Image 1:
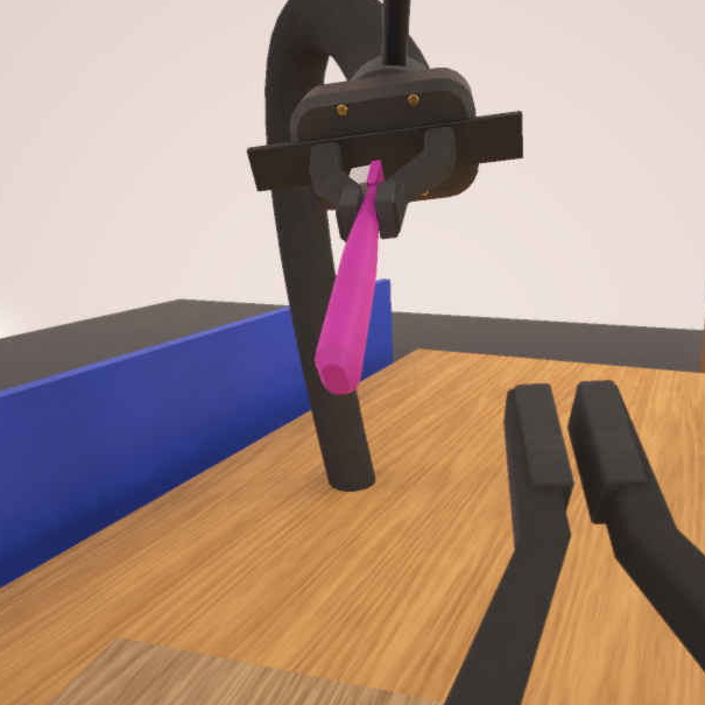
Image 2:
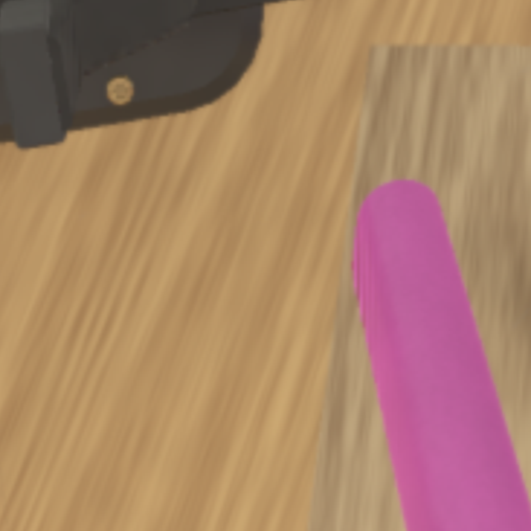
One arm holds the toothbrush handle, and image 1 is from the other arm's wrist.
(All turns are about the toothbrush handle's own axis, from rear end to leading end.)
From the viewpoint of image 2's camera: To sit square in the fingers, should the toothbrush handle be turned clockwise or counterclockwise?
Counterclockwise
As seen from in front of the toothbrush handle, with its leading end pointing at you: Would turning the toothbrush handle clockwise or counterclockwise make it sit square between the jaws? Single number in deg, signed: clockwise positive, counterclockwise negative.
4.1
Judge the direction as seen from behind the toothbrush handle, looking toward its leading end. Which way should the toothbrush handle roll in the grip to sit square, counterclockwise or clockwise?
Counterclockwise
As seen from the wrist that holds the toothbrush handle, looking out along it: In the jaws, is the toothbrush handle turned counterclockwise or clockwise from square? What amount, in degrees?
Clockwise, 4.1°
